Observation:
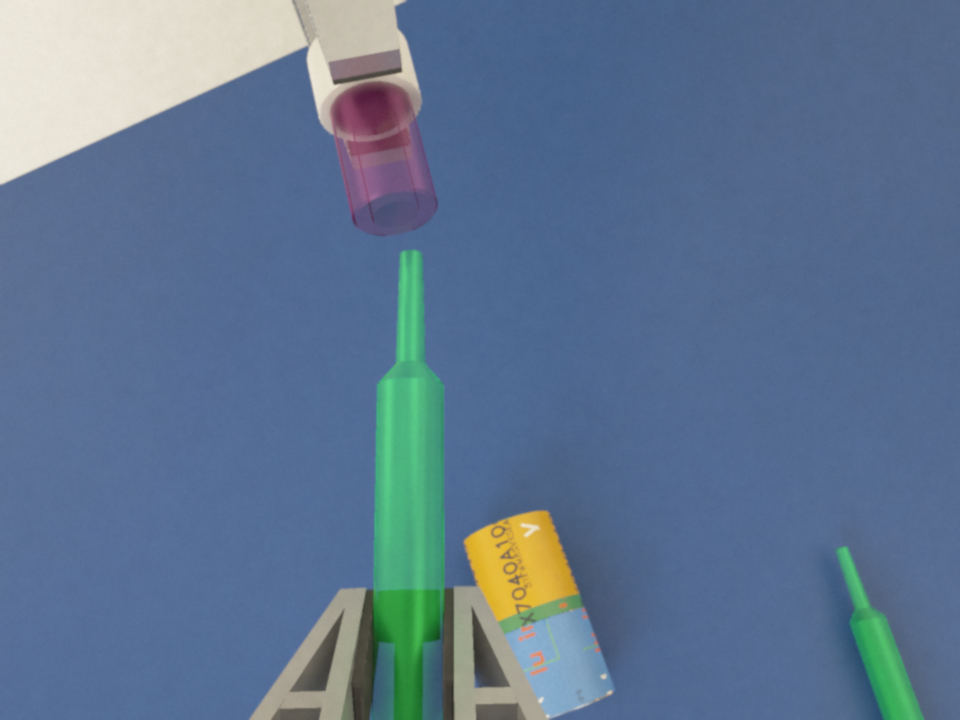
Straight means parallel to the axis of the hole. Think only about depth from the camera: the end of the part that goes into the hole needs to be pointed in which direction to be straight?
Away from the camera
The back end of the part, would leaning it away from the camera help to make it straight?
No
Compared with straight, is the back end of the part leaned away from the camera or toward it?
Away from the camera
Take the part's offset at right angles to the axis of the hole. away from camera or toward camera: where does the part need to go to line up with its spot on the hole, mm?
toward camera, 8.3 mm
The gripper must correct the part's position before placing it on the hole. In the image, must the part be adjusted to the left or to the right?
To the left
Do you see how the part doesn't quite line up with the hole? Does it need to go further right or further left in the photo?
It needs to go further left.
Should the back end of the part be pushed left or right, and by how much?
Right, 13°
